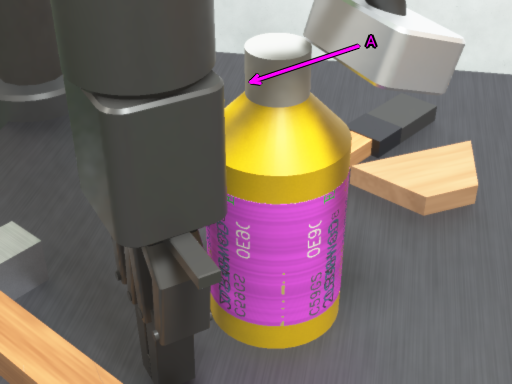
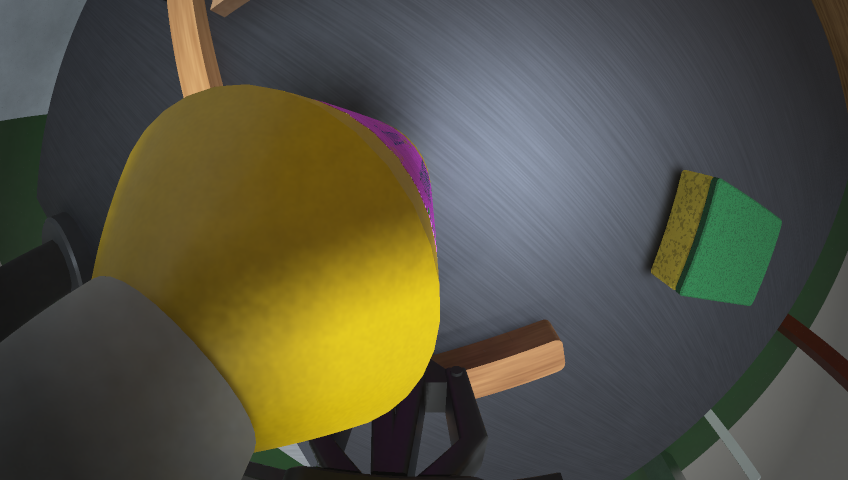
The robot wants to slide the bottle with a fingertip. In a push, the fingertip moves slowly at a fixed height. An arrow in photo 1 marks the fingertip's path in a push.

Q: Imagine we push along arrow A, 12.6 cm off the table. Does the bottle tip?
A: Yes

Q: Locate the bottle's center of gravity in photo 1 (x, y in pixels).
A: (275, 211)
